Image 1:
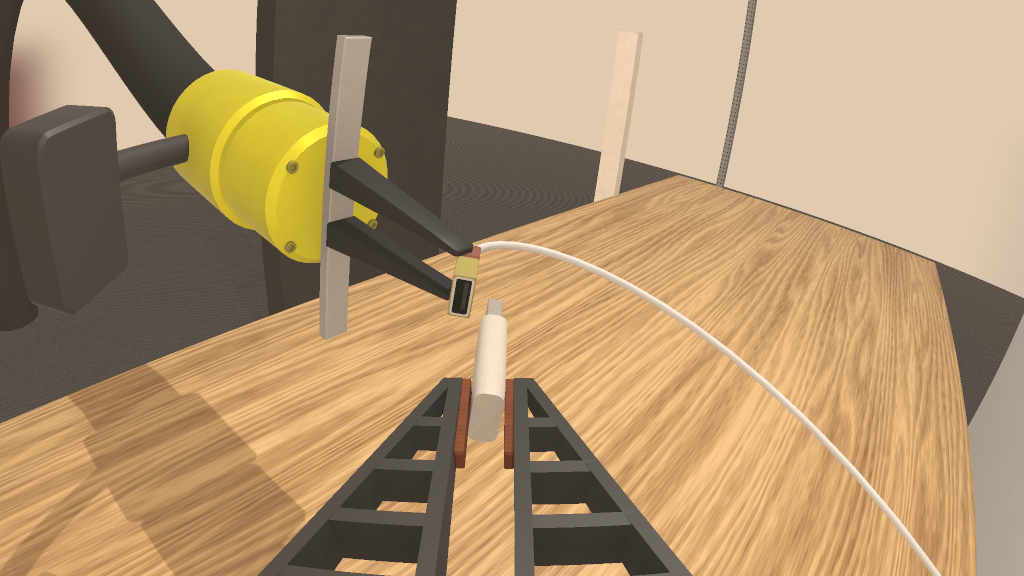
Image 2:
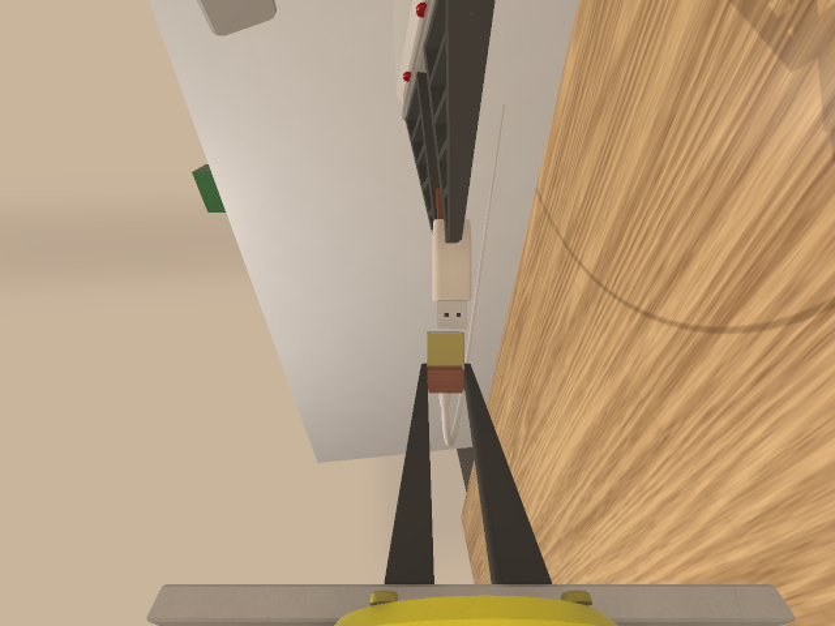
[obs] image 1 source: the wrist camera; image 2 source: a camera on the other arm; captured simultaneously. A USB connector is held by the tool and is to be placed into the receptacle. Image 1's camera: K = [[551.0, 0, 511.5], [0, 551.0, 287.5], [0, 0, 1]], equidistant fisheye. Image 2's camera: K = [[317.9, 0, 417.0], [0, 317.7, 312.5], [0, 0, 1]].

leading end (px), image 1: (492, 315)
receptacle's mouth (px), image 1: (461, 297)
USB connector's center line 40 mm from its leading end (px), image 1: (486, 400)
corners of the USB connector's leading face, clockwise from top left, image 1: (488, 298), (502, 300), (496, 332), (482, 330)
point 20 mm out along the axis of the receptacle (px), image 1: (455, 333)
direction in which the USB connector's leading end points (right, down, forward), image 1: [0.01, -0.49, 0.87]
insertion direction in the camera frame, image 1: [0.01, -0.49, 0.87]
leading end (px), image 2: (451, 328)
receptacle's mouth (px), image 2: (444, 332)
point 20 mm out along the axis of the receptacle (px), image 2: (444, 283)
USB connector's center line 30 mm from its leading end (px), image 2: (451, 259)
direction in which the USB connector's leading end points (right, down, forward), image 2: [0.00, 1.00, -0.01]
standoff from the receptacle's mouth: 1.4 mm
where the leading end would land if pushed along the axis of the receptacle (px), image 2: (451, 331)
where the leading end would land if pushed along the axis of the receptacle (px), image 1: (492, 313)
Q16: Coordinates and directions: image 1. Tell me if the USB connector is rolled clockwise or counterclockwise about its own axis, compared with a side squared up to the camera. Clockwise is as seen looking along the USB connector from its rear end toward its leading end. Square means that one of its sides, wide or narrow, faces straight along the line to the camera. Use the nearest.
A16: clockwise
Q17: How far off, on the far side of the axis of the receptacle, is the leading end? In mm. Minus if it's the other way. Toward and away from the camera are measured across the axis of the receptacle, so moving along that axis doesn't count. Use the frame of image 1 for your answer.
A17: 4.6
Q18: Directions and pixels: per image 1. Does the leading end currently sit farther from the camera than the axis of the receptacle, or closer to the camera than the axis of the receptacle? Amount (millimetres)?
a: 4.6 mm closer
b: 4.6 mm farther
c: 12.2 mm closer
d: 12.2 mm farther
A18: b
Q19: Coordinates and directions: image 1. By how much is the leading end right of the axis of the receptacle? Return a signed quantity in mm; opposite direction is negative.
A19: 10.3
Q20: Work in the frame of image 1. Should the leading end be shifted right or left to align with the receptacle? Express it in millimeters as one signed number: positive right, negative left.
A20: -10.3
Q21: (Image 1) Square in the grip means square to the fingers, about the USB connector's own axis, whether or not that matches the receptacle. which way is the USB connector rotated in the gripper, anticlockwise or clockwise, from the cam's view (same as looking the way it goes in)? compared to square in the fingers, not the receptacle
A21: clockwise
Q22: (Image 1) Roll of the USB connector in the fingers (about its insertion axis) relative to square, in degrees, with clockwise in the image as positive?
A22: 10°
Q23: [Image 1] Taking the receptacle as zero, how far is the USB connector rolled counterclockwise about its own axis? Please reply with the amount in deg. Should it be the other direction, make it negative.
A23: 1
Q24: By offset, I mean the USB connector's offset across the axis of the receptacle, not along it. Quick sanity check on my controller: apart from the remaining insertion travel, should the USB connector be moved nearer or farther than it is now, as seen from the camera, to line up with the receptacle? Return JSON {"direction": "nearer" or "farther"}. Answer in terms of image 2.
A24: {"direction": "nearer"}
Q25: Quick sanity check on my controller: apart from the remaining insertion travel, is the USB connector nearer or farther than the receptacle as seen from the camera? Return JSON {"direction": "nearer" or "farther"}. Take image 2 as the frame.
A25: {"direction": "farther"}
